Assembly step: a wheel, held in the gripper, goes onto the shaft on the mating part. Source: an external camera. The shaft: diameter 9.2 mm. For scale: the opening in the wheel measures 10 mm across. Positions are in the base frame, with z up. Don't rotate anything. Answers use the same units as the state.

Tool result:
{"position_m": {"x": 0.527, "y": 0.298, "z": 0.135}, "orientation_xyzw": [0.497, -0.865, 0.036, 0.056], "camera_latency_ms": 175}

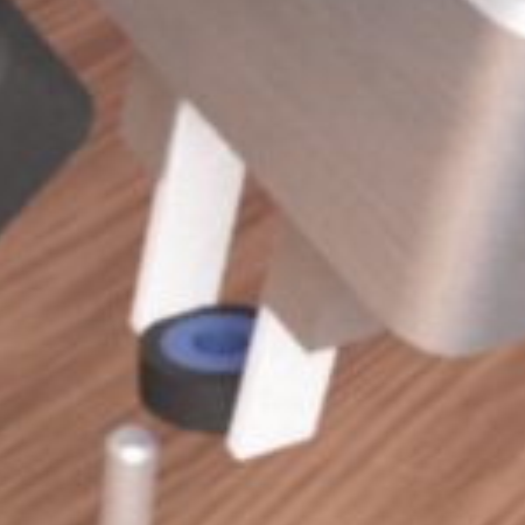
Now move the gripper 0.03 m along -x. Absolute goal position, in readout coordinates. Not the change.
{"x": 0.497, "y": 0.298, "z": 0.135}

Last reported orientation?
[0.497, -0.865, 0.036, 0.056]
